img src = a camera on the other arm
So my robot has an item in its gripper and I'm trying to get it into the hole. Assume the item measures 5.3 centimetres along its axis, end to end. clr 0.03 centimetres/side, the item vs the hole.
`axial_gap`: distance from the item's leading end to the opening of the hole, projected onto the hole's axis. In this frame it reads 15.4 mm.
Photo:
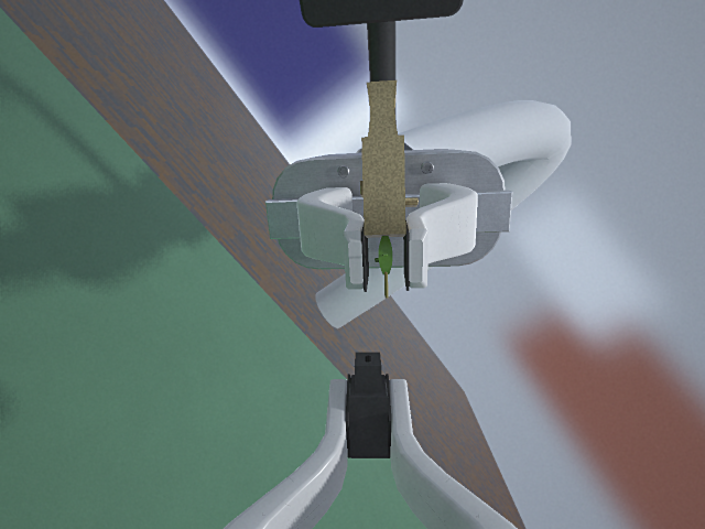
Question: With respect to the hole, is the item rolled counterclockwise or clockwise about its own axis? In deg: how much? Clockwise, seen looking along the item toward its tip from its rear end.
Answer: Hard to tell from this view: somewhere between 11° clockwise and 22° counterclockwise. A closer look or another angle would help.

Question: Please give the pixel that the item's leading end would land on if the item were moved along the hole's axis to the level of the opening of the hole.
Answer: [386, 354]

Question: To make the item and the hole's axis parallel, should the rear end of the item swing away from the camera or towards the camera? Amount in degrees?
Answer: towards, 6°

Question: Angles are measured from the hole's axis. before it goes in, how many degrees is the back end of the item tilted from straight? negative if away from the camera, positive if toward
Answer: -6°

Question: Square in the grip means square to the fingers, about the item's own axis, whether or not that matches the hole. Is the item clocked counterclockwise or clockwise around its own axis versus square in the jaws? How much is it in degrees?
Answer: Can't tell exactly from this view: probably between 9° clockwise and 24° counterclockwise. A closer look or another angle would help.

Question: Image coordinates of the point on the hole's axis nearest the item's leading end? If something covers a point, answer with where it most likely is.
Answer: [367, 300]

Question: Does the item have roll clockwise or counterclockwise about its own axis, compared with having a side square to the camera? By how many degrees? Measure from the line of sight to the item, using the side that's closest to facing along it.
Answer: Unclear from this view: somewhere between 25° clockwise and 8° counterclockwise. A closer look or another angle would help.

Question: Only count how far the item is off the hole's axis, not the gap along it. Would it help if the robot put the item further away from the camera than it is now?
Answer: No

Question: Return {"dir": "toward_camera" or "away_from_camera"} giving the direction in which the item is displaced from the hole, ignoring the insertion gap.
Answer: {"dir": "away_from_camera"}

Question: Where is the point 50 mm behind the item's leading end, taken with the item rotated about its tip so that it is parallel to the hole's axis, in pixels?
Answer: [385, 95]

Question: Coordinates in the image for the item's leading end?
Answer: [386, 297]

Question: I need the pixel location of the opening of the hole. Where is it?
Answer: [367, 358]
